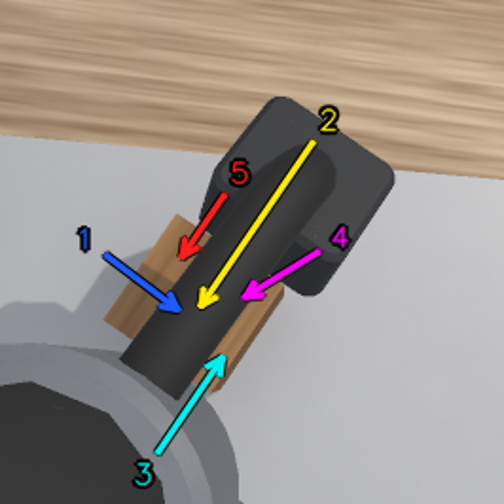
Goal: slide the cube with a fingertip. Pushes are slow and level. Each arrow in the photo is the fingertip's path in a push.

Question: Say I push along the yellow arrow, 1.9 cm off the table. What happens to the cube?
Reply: It slides along with almost no turn.
